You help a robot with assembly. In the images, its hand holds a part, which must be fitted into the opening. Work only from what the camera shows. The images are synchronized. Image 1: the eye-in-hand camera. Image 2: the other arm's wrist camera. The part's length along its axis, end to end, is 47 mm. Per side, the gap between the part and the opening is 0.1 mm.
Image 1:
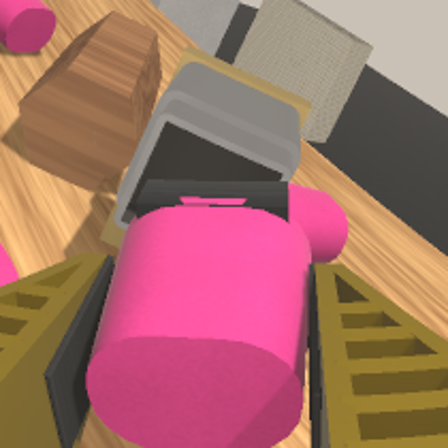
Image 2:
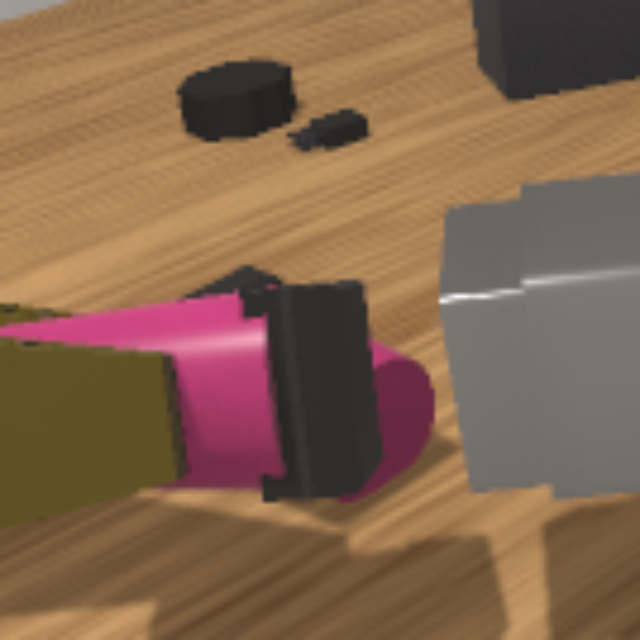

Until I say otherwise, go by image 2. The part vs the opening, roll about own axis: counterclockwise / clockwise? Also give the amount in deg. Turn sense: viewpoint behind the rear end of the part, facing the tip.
Counterclockwise, 25 deg

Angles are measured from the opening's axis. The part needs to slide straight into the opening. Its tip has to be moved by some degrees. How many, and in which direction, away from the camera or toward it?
2 degrees, toward the camera.

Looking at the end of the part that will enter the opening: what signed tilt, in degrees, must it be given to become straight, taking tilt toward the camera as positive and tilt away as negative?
2°

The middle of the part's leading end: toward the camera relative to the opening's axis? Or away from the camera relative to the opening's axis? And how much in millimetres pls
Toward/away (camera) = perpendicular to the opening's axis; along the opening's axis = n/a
Toward, 5 mm

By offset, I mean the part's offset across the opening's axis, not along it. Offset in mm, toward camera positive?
5 mm
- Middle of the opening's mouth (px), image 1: (199, 199)
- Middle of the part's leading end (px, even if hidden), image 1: (220, 239)
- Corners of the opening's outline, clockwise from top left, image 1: (166, 120), (283, 174), (232, 270), (120, 220)
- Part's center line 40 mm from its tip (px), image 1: (198, 369)
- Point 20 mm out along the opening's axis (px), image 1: (184, 245)
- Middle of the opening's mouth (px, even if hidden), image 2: (458, 346)
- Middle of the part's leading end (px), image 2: (363, 379)
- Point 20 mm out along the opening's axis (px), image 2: (308, 360)
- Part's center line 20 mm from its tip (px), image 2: (211, 391)
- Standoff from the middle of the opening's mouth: 12 mm
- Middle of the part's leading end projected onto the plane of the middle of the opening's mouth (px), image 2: (457, 370)
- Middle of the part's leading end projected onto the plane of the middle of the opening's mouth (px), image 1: (226, 212)
